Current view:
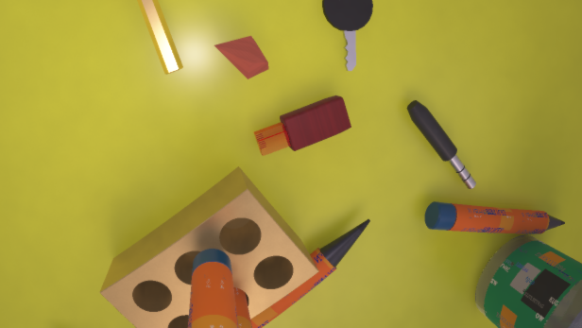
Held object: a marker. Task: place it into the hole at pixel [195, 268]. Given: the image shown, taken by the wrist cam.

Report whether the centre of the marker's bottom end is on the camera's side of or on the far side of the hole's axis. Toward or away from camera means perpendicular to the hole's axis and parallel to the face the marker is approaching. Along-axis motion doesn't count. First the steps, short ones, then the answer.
Leading end at (211, 264), hole at (195, 268)
Gap along the axis ≈ 8.3 mm
Pushed straight in, it lands at (211, 255)
Its miss has a component of 12.3 px towards the camera
Scale that way ≈ 1.9 px/mm
Offset = 12.3 / 1.9 = 6.5 mm
=> camera's side
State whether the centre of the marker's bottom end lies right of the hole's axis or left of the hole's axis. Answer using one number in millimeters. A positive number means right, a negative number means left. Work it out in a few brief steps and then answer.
Leading end at (211, 264), hole at (195, 268)
Gap along the axis ≈ 8.3 mm
Pushed straight in, it lands at (211, 255)
Its miss has a component of 16.7 px right
Scale that way ≈ 2.25 px/mm
Offset = 16.7 / 2.25 = 7.4 mm
=> 7.4
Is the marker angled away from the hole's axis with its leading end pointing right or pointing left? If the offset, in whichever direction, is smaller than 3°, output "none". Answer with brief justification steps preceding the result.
Leading end at (211, 264)
30 mm back along its center line: (212, 300)
If it were straight, that would be at (214, 302)
The difference has a component of 2.4 px left
At about 2.78 px/mm, that's 2.4 / 2.78 = 0.9 mm
Its back end leans asin(0.9 / 30) = 2° that way, so its leading end points right
=> none
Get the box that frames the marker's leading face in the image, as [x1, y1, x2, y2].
[195, 249, 228, 278]
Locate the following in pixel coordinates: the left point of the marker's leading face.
(195, 264)
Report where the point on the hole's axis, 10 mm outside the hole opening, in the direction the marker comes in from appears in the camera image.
(195, 279)
